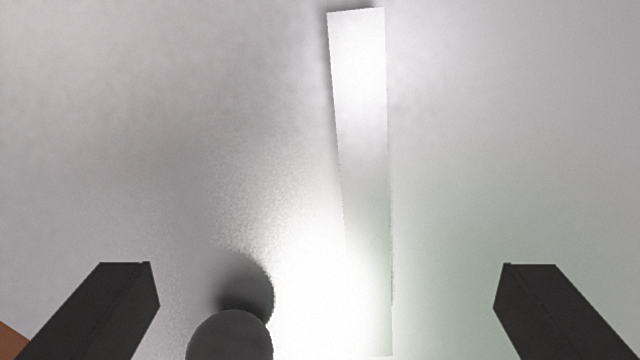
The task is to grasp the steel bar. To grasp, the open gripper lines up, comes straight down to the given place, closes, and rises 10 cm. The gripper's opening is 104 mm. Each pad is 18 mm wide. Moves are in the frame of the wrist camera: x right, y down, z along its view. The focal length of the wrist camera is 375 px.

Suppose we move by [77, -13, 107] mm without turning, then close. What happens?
A finger hits the steel bar on the way in.

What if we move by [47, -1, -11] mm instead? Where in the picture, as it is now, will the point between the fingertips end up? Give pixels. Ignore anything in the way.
[497, 290]

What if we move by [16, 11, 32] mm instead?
[364, 288]

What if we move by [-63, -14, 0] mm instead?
[117, 237]

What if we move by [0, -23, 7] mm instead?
[325, 207]

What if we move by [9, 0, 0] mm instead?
[355, 284]

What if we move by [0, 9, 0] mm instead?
[325, 314]

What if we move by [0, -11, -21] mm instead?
[326, 265]

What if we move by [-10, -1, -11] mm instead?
[288, 292]
